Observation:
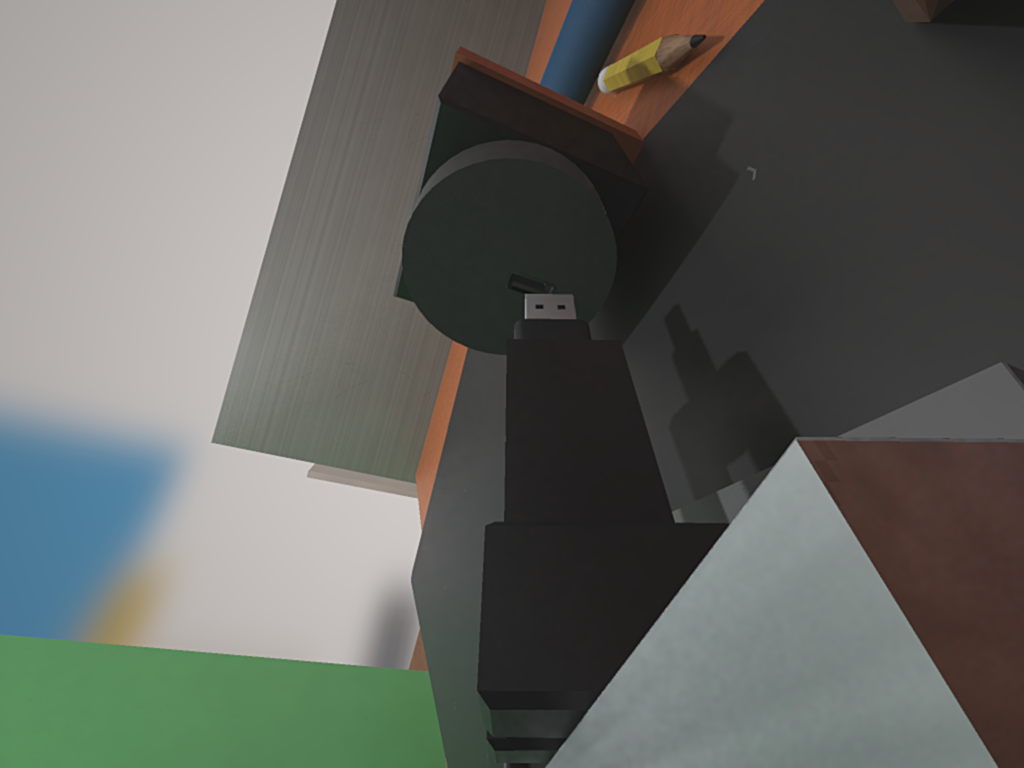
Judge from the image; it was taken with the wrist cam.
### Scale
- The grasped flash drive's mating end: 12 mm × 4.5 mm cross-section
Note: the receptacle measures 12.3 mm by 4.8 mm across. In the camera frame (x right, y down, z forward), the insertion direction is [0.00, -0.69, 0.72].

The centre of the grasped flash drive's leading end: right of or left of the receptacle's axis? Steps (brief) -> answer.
Tip at (548, 301), receptacle at (529, 287)
Gap along the axis ≈ 10.2 mm
Pushed straight in, it lands at (546, 280)
Its miss has a component of 17.0 px right
Scale that way ≈ 3.66 px/mm
Offset = 17.0 / 3.66 = 4.6 mm
Answer: Right

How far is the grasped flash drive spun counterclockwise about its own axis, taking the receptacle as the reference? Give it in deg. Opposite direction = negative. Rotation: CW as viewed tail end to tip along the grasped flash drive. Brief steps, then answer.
Across its tip, its midline runs from (525, 300) to (572, 301)
Matched to the receptacle, that would run from (526, 293) to (569, 308)
So it's rolled about 20° counterclockwise
Answer: 20

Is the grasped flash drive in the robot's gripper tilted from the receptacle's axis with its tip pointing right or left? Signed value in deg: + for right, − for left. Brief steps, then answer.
Tip at (548, 301)
10 mm back along its center line: (550, 325)
If it were straight, that would be at (551, 324)
The difference has a component of 0.9 px left
At about 4.21 px/mm, that's 0.9 / 4.21 = 0.2 mm
Its tail end leans asin(0.2 / 10) = 1° that way, so its tip points right
Answer: 1

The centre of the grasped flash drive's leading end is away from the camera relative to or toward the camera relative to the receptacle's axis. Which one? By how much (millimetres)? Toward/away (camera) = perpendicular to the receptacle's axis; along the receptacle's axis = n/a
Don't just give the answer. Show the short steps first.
Tip at (548, 301), receptacle at (529, 287)
Gap along the axis ≈ 10.2 mm
Pushed straight in, it lands at (546, 280)
Its miss has a component of 5.1 px toward the camera
Scale that way ≈ 3.21 px/mm
Offset = 5.1 / 3.21 = 1.6 mm
Answer: Toward, 1.6 mm

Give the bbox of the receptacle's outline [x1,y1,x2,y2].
[505, 272, 553, 301]

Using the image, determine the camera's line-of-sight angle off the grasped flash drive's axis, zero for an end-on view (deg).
35°

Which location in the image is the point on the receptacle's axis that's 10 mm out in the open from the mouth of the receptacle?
(531, 307)

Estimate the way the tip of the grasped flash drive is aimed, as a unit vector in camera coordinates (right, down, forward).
[0.01, -0.72, 0.69]

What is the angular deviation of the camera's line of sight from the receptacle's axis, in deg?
31°
